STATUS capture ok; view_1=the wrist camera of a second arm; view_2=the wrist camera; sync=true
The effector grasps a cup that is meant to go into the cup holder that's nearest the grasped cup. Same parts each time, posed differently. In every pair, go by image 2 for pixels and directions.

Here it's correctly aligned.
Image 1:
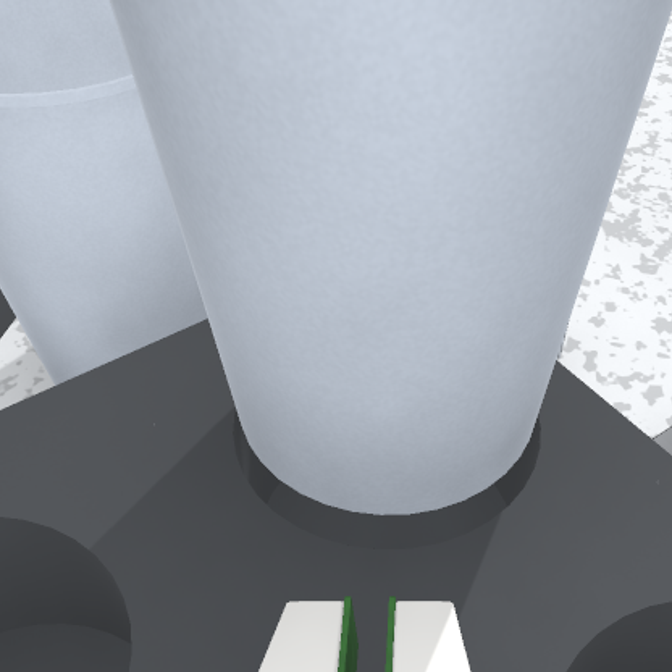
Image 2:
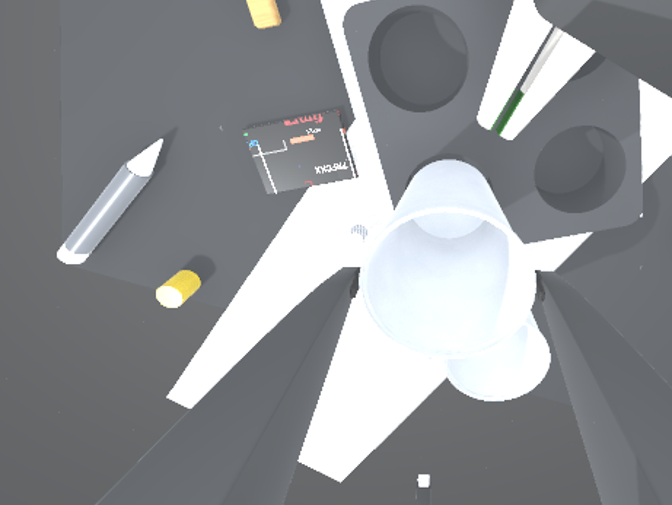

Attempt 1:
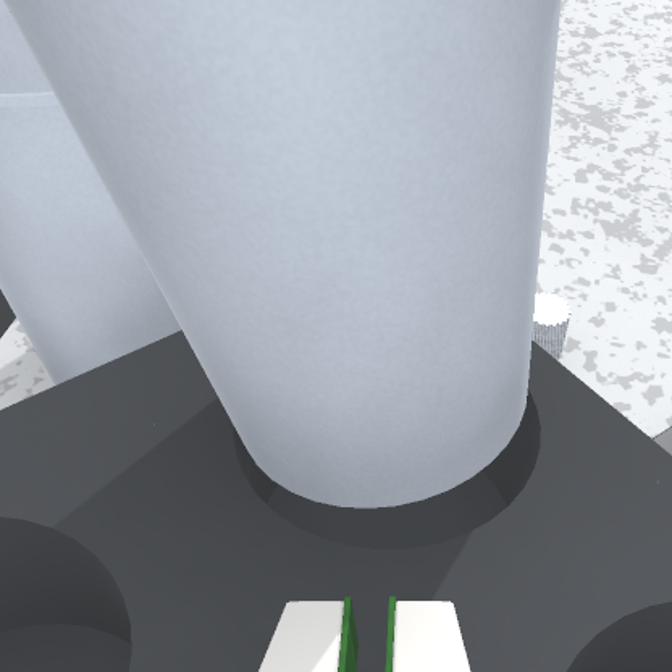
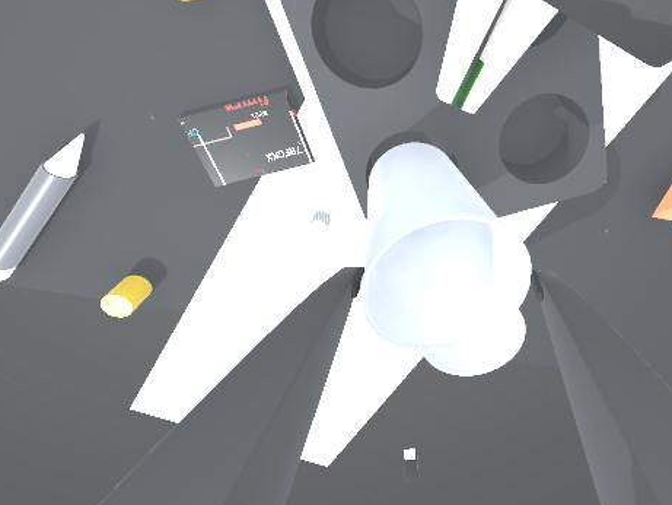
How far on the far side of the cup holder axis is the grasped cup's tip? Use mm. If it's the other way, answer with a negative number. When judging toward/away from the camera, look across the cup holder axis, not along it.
2.9
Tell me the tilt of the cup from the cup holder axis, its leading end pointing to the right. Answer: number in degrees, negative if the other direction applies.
-7
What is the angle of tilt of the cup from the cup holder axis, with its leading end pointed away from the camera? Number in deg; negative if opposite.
-4
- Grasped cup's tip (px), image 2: (413, 184)
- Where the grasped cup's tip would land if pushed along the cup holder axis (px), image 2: (413, 180)

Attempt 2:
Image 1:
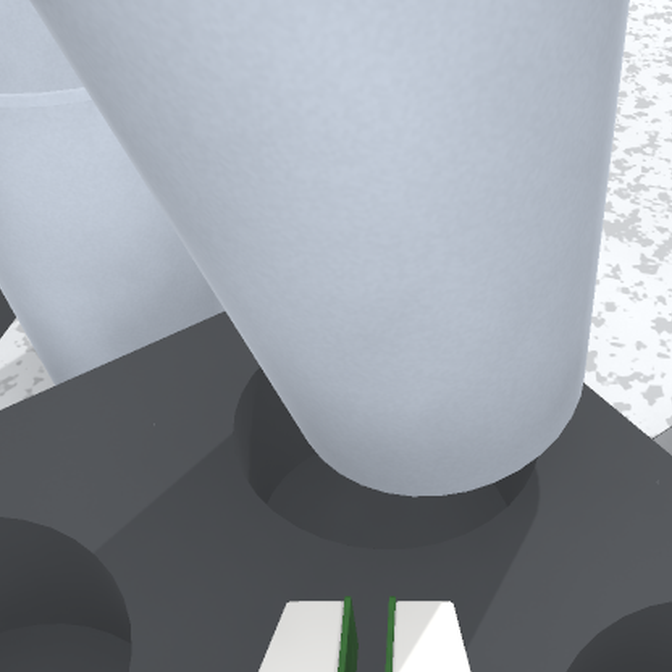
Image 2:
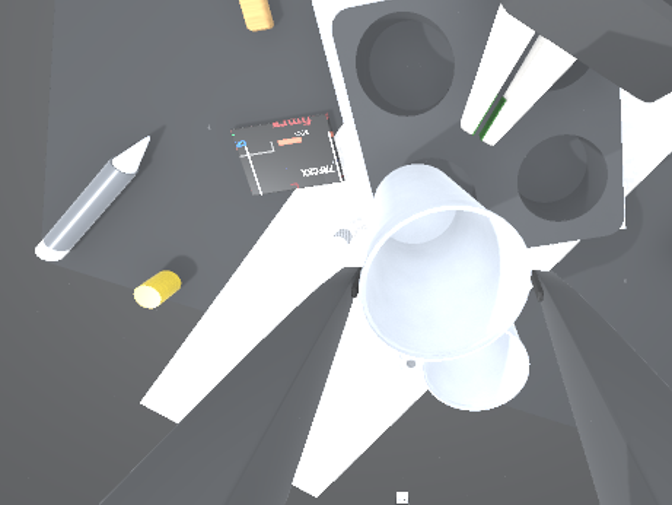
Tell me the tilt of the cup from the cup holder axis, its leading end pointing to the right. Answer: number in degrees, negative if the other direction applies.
-12
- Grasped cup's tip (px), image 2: (416, 205)
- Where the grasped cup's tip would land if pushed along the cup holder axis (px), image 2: (417, 200)
